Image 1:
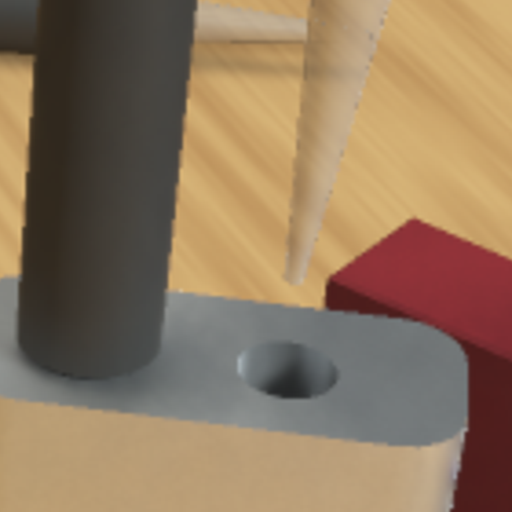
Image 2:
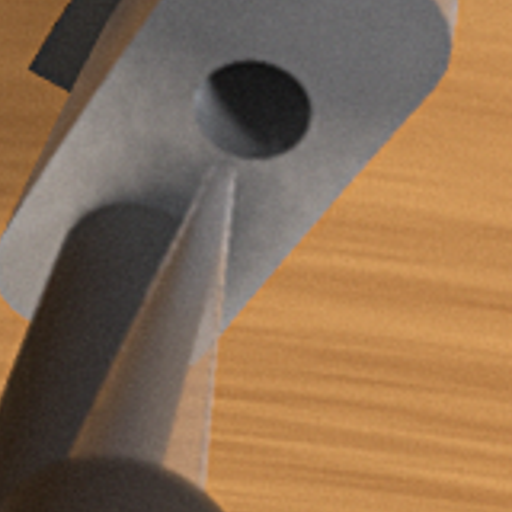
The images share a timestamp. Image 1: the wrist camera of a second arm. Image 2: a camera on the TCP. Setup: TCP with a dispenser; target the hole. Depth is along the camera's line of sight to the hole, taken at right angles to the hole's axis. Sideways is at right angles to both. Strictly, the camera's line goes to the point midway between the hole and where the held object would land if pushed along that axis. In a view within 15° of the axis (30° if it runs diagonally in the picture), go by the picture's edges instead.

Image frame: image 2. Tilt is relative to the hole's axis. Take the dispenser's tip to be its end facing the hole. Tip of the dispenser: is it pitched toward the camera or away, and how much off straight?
Away, 3.1°

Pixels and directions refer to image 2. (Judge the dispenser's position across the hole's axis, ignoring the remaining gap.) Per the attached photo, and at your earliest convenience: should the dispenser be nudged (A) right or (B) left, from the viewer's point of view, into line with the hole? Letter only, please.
A
